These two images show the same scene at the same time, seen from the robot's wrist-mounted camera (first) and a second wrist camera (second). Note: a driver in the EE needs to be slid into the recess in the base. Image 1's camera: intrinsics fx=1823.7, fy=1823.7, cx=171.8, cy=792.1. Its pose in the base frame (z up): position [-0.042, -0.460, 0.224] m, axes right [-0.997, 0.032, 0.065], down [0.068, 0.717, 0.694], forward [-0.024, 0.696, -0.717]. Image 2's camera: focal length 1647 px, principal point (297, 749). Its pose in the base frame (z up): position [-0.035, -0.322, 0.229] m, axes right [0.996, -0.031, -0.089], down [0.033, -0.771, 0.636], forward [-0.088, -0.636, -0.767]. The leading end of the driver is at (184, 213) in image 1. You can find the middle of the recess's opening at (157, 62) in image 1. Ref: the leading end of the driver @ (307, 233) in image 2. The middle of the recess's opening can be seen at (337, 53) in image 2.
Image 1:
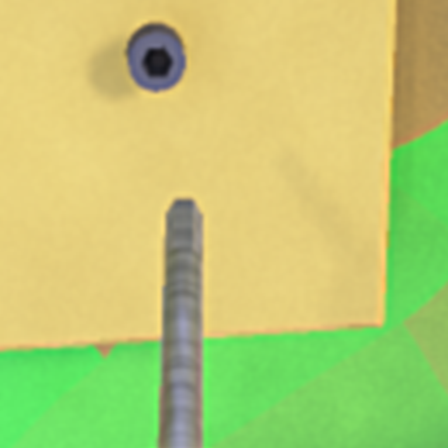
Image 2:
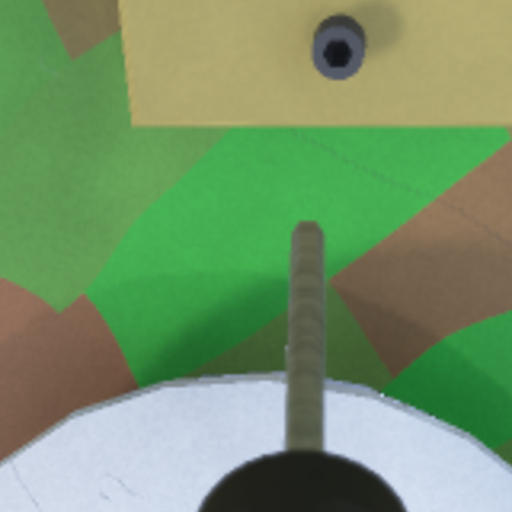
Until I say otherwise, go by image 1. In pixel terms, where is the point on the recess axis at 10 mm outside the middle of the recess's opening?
(162, 94)
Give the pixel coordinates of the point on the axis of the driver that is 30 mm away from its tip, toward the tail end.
(181, 385)
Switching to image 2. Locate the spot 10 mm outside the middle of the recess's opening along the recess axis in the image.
(331, 89)
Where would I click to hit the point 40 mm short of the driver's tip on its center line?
(304, 453)
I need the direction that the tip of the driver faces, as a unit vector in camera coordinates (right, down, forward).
[0.01, -0.67, 0.74]
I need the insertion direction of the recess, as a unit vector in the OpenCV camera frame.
[0.09, -0.70, 0.71]
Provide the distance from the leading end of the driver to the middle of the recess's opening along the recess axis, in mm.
42.4 mm
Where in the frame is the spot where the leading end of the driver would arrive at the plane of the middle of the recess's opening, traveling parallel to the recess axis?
(337, 57)
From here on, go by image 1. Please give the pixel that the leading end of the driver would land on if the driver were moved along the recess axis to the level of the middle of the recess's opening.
(157, 58)
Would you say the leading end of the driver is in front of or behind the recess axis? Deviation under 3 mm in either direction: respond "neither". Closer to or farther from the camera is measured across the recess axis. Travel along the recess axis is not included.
neither
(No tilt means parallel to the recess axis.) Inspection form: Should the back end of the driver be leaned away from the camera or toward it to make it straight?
The back end should be leaned 2° toward the camera.
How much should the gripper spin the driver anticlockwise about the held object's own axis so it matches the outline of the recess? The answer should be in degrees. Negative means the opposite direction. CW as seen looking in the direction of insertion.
2
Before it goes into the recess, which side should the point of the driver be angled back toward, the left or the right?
It should be angled back toward the left.
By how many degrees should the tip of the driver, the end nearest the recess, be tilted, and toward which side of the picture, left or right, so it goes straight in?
5° to the left
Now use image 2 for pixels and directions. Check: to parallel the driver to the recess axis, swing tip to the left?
no
